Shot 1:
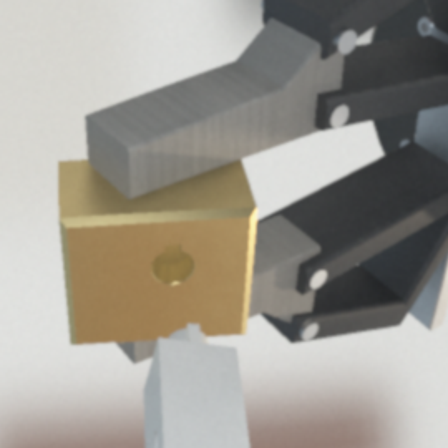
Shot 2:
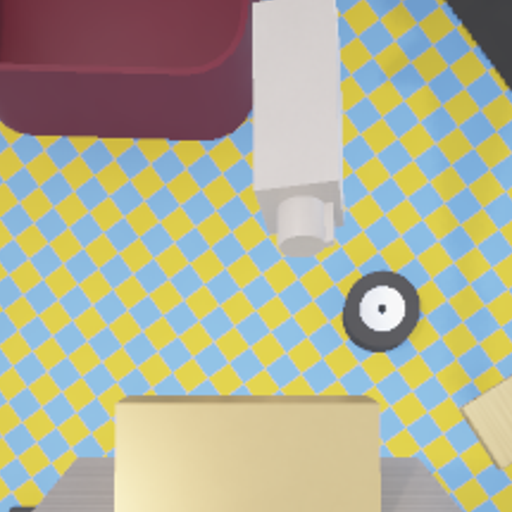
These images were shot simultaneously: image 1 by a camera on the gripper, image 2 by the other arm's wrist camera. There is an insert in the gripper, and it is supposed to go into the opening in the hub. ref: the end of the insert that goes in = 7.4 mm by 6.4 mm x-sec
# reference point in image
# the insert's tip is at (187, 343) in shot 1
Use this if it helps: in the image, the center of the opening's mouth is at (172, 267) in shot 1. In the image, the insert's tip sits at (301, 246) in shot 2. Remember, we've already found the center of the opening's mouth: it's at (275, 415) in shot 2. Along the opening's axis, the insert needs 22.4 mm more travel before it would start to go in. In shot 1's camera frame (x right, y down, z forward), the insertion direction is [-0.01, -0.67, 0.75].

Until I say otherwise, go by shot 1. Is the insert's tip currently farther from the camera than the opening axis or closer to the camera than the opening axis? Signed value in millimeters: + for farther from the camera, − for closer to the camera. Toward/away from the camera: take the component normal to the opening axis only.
-3.6
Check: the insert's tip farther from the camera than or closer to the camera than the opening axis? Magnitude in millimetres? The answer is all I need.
Closer, 3.6 mm
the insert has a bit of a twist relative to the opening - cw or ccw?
cw
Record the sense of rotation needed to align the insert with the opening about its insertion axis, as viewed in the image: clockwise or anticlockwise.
anticlockwise
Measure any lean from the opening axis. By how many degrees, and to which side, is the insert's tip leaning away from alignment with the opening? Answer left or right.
3.1 degrees, right
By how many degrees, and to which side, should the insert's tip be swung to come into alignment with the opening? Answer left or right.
3.1 degrees, left
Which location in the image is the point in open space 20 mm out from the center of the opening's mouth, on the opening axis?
(186, 349)
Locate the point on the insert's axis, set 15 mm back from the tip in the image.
(193, 420)
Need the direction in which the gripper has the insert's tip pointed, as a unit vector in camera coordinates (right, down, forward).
[0.04, -0.67, 0.74]
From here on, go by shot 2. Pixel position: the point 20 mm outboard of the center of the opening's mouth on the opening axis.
(274, 264)
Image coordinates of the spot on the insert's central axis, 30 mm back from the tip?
(298, 37)
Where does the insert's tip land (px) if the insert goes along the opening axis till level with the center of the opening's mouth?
(302, 415)
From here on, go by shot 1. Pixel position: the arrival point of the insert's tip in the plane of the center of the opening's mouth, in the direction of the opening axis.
(171, 250)
